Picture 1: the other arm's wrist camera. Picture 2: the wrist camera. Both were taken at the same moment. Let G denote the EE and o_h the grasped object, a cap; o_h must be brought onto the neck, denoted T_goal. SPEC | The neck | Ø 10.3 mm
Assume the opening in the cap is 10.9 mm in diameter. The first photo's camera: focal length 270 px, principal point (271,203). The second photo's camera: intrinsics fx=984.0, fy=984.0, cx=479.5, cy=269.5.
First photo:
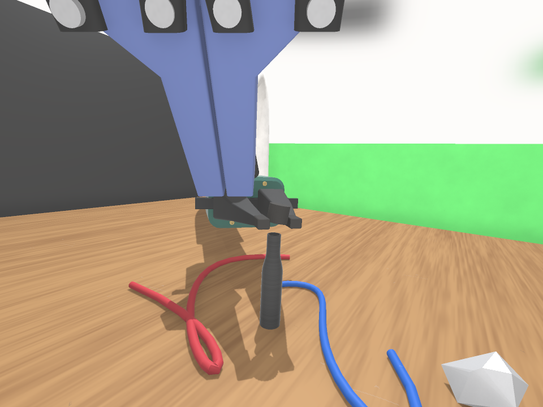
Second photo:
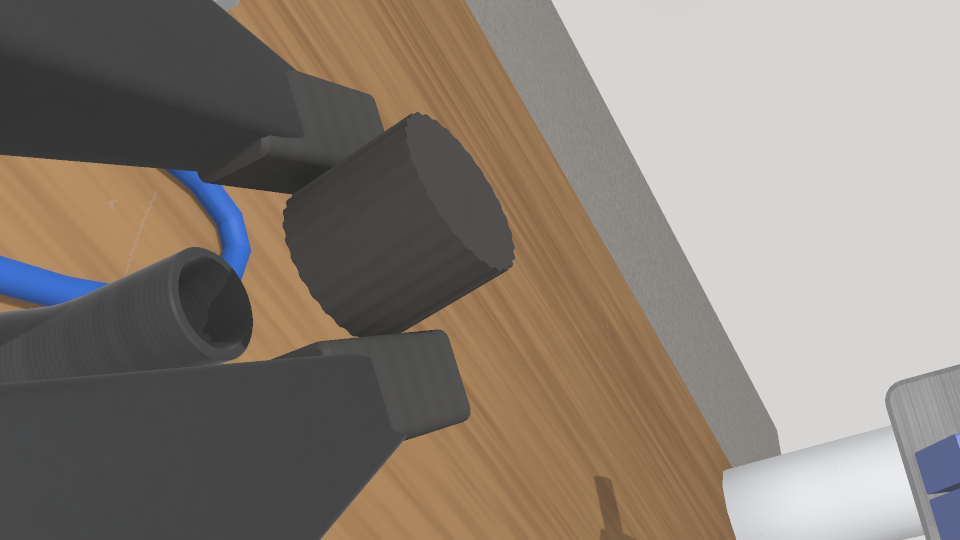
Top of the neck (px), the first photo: (274,234)
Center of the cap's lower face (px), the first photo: (276,222)
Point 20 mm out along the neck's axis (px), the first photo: (275,207)
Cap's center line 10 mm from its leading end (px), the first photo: (279,208)
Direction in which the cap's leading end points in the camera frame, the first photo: [-0.20, 0.97, 0.11]
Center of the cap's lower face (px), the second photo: (343,266)
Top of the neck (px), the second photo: (214,302)
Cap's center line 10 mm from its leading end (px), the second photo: (435,208)
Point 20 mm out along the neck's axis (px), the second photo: (410,219)
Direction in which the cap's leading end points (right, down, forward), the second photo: [-0.81, 0.48, 0.34]
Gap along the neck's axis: 10 mm
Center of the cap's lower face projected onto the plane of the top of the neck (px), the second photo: (251,304)
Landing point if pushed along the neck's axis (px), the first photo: (275,235)
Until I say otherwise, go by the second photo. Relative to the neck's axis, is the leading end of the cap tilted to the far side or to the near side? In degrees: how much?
2 degrees to the near side
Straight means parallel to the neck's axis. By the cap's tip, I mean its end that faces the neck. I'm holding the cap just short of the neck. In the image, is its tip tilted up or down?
Down
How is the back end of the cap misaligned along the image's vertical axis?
Tilted up
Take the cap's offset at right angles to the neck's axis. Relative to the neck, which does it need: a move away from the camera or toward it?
toward
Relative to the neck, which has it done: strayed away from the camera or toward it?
away
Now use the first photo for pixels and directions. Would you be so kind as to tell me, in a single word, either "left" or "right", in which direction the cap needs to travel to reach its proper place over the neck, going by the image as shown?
left
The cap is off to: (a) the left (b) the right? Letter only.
b
